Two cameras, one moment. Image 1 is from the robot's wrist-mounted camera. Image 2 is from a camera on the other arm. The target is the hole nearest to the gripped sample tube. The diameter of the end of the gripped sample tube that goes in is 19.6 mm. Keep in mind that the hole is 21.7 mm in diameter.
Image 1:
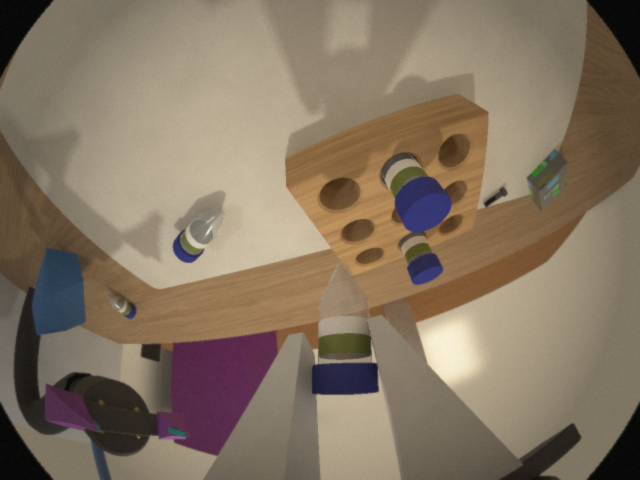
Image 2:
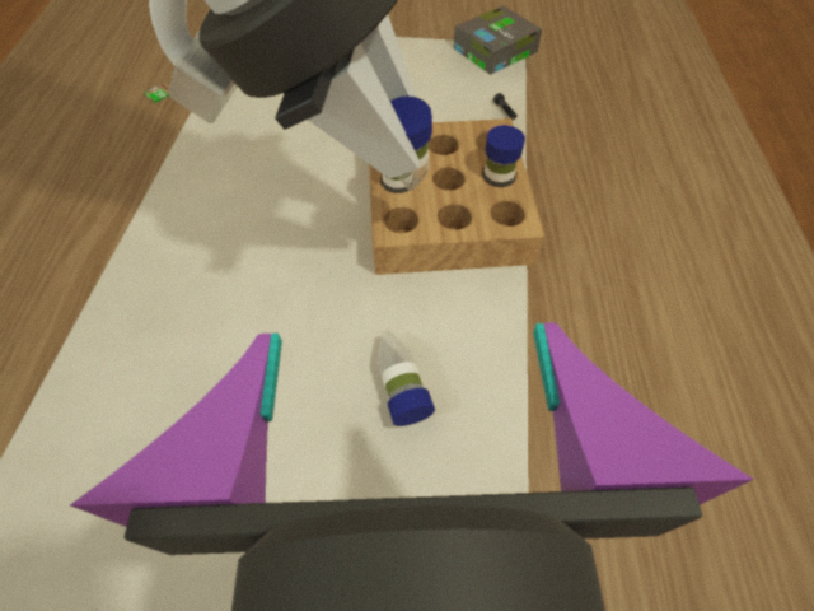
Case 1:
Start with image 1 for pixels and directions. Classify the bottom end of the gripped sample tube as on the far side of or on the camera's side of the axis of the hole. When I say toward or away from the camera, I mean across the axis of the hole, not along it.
Far side

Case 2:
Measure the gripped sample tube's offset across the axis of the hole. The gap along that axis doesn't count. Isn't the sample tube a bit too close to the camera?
No

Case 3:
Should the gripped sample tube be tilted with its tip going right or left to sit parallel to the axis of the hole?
Left

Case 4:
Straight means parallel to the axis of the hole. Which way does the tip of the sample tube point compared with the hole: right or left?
Right

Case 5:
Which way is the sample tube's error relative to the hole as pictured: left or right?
Left

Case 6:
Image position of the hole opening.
[340, 196]

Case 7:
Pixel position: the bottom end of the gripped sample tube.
[342, 265]

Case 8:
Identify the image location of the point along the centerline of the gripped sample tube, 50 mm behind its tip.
[345, 385]

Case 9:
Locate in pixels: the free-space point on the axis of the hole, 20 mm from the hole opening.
[350, 225]

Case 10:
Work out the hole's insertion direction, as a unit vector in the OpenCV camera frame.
[-0.14, -0.78, 0.61]

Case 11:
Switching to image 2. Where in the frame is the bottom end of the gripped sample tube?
[411, 186]

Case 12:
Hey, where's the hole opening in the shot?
[401, 218]

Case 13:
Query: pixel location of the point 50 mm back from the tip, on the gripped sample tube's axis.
[406, 120]

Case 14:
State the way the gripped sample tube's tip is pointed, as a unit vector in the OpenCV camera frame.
[0.05, 0.39, 0.92]

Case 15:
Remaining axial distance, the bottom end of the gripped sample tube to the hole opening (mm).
34.9 mm

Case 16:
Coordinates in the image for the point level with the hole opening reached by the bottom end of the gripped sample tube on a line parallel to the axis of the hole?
[412, 228]

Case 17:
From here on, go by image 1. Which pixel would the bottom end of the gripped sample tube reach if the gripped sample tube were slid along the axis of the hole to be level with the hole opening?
[329, 210]
